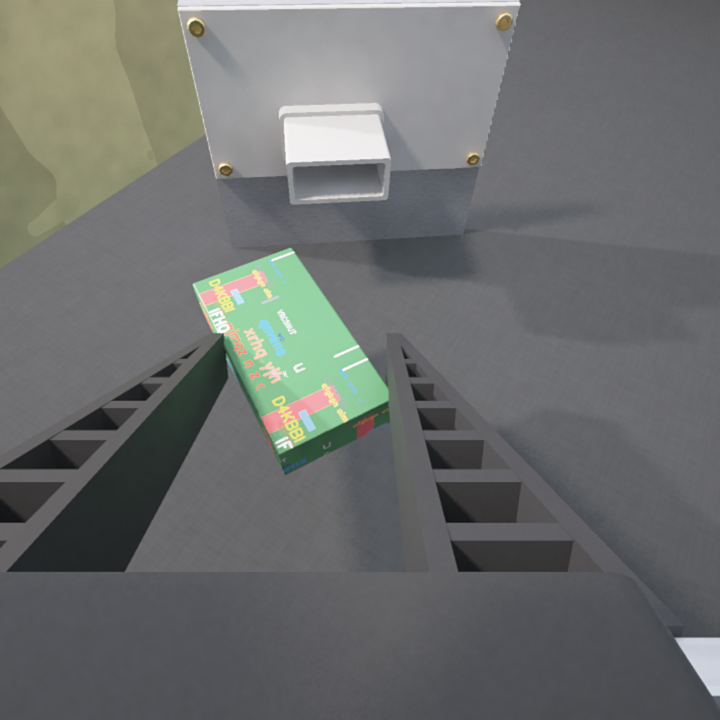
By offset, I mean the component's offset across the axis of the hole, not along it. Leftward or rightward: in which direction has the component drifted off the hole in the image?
Leftward

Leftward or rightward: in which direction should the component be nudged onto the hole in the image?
Rightward

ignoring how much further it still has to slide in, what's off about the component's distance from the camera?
it's too far

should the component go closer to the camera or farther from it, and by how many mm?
closer to the camera, 5 mm

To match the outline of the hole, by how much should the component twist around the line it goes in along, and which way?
Clockwise, 2°.

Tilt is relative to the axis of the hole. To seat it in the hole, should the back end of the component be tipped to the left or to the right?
left

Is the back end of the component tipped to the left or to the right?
right
